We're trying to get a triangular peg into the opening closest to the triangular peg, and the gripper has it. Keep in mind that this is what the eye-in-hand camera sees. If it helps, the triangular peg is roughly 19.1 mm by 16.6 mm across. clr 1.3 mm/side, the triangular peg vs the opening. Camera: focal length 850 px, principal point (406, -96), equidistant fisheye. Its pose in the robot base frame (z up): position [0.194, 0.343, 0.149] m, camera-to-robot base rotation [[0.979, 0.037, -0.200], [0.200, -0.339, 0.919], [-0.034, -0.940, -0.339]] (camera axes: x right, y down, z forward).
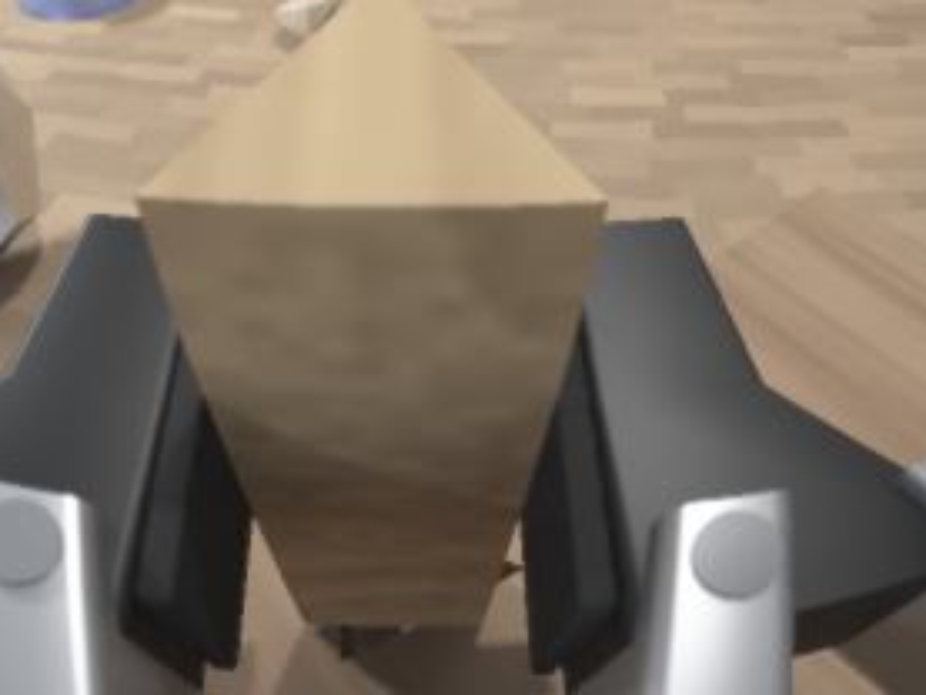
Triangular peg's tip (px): (393, 582)
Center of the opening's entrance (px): (404, 573)
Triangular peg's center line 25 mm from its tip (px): (389, 512)
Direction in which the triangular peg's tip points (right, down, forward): [0.00, 0.88, 0.48]
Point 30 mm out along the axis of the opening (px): (392, 437)
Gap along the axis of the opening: 1.3 mm
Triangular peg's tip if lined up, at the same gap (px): (404, 568)
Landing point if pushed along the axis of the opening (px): (393, 587)
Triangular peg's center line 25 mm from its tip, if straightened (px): (380, 475)

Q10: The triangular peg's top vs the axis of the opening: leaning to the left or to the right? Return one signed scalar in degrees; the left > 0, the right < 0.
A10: -1.1

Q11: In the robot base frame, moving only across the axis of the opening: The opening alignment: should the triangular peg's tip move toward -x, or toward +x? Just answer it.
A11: +x

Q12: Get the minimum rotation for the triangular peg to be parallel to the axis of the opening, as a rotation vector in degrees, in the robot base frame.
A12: [-8, -4, 0]

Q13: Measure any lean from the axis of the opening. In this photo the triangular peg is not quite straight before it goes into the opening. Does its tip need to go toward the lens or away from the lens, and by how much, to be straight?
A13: Toward the lens, 9.2°

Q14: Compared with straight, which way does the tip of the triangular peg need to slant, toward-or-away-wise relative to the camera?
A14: Toward the camera

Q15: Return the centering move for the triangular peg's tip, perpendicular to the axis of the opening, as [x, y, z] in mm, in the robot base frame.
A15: [0.8, 2.1, 0.0]

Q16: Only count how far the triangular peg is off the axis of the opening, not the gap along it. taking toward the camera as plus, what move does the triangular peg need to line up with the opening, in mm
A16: -1.8 mm

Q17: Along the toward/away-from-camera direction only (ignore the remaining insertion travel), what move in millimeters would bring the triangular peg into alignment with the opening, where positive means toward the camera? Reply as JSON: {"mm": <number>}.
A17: {"mm": -1.8}

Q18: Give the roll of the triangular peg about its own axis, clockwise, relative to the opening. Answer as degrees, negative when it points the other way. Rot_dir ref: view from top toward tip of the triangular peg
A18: +30.1
